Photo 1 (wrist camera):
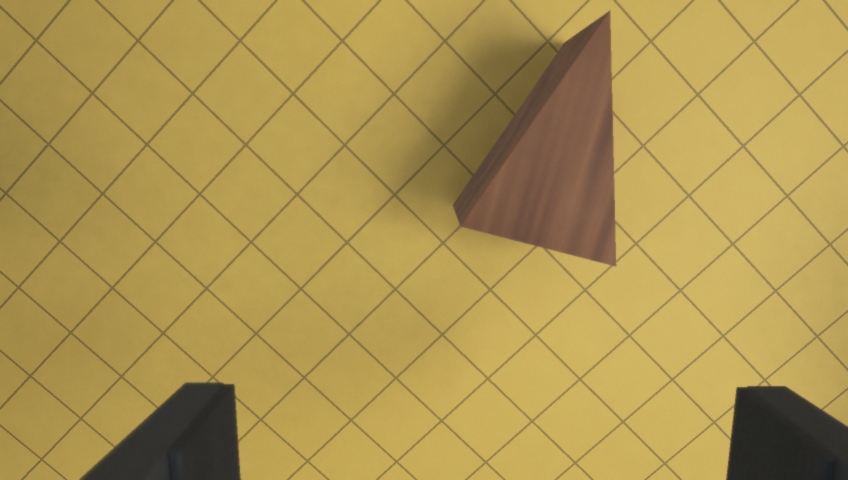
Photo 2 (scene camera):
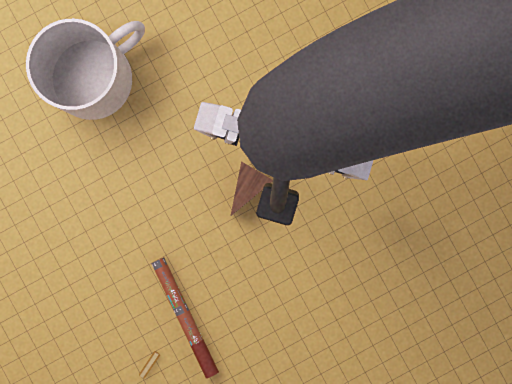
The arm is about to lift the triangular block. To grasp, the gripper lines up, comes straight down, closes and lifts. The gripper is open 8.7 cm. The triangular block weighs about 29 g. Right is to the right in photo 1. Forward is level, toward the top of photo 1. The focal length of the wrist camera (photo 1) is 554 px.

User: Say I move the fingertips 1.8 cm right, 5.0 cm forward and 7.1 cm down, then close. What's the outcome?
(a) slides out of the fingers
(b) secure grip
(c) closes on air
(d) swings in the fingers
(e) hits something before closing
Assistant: b

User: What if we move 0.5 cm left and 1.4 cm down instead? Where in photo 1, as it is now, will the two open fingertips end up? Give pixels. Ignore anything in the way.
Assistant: [239, 404] and [668, 407]

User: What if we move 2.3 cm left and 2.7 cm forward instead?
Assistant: [96, 294] and [610, 297]

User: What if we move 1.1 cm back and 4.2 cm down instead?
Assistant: [296, 392] and [637, 394]

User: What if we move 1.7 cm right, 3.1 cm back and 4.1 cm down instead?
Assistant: [365, 466] and [700, 468]

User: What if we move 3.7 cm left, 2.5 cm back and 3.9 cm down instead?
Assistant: [151, 447] and [491, 449]

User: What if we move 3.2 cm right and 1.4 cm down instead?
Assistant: [418, 404] and [847, 406]
